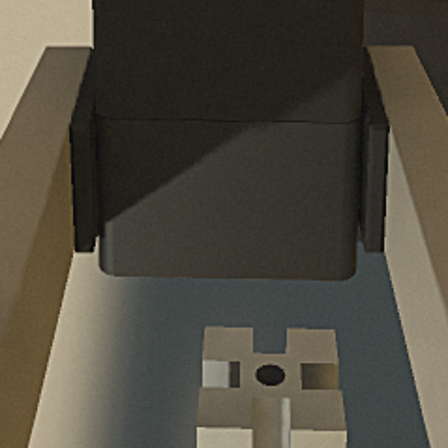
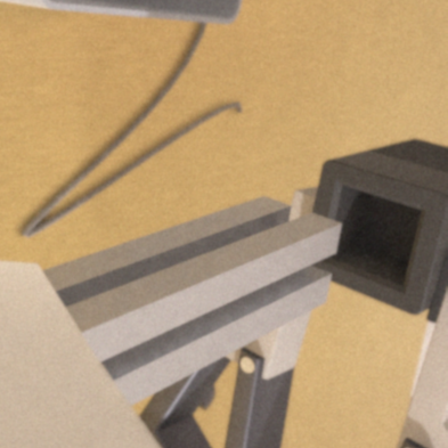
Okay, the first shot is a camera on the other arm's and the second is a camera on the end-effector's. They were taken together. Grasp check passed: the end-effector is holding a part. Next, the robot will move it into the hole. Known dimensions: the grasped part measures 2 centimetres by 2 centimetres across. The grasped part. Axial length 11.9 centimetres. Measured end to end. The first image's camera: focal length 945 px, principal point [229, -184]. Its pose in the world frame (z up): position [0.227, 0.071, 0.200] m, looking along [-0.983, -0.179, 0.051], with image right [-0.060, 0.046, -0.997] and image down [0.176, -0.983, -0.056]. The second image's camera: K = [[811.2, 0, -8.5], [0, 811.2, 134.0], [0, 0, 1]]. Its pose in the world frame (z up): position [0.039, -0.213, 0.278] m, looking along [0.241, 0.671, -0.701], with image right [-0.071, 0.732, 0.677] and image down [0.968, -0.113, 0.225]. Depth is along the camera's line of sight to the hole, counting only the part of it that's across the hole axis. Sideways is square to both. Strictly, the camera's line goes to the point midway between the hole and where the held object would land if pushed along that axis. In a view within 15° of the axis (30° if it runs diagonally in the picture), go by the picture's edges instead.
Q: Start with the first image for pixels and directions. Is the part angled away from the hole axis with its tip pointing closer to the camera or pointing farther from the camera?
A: Farther

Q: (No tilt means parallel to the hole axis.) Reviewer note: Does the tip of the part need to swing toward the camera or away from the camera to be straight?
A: The tip needs to swing 2° toward the camera.
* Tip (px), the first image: [270, 375]
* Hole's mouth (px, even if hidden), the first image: [230, 204]
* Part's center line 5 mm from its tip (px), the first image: [270, 406]
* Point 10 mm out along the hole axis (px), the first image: [230, 269]
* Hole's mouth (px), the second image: [369, 235]
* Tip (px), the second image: [294, 247]
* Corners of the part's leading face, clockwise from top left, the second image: [264, 195], [341, 223], [326, 302], [251, 270]
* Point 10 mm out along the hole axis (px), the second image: [351, 242]
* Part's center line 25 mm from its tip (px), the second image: [234, 273]
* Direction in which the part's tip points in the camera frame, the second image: [0.77, -0.14, 0.63]
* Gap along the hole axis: 26.6 mm
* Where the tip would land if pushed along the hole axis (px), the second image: [347, 228]
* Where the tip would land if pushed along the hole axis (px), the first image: [272, 206]

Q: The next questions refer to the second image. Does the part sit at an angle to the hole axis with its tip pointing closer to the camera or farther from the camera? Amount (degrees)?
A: 1° closer
